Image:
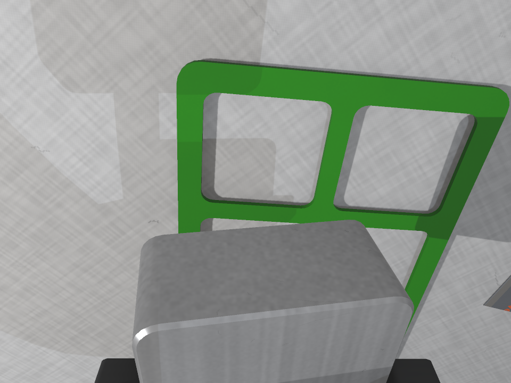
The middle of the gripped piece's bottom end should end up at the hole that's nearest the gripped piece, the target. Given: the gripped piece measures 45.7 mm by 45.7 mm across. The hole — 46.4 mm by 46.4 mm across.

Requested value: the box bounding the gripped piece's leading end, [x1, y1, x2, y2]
[142, 218, 364, 373]
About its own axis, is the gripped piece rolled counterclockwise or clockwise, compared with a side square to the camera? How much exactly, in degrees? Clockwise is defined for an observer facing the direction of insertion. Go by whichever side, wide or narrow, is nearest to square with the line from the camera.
clockwise, 10 deg
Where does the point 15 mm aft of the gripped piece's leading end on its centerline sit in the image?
x=267, y=363
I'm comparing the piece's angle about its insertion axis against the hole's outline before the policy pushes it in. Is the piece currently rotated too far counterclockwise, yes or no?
Yes.
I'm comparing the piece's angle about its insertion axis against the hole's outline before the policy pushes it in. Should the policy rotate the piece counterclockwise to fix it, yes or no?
No.
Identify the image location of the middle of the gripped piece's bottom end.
x=254, y=303
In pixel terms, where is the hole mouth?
x=263, y=155
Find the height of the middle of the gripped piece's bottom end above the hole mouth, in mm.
73 mm
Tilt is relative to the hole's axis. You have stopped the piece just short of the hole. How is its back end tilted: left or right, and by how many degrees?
Right, 8°
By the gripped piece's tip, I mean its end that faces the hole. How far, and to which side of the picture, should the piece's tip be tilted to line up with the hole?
8° to the right
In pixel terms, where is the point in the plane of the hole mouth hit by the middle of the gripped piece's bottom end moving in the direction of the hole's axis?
x=250, y=154
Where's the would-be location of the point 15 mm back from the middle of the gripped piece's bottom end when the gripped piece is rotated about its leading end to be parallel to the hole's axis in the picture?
x=256, y=363
